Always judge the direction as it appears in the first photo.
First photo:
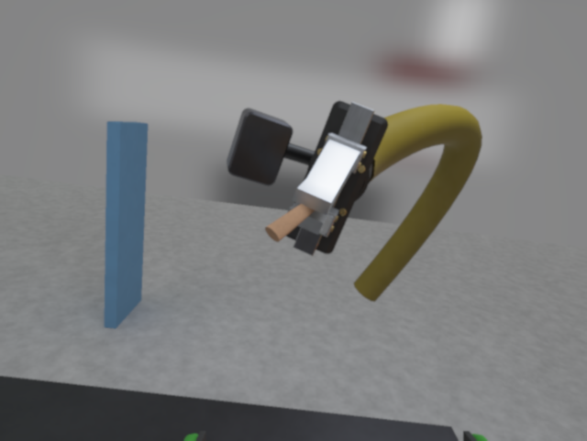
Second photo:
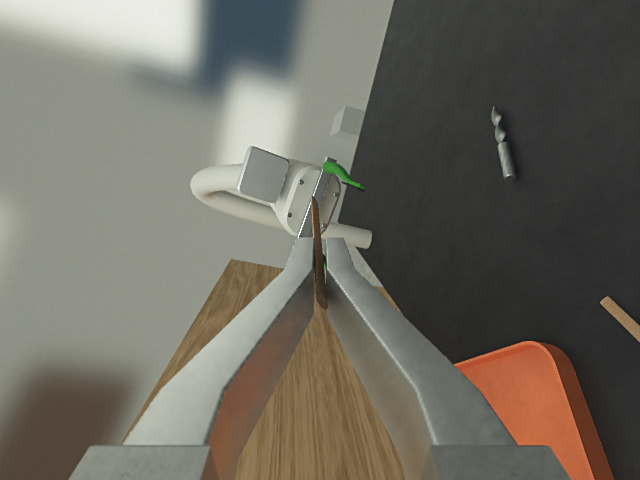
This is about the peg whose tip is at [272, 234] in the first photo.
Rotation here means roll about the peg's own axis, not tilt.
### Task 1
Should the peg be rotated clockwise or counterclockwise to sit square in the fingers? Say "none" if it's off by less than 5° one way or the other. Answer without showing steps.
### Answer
counterclockwise
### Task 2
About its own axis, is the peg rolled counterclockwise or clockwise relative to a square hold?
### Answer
clockwise
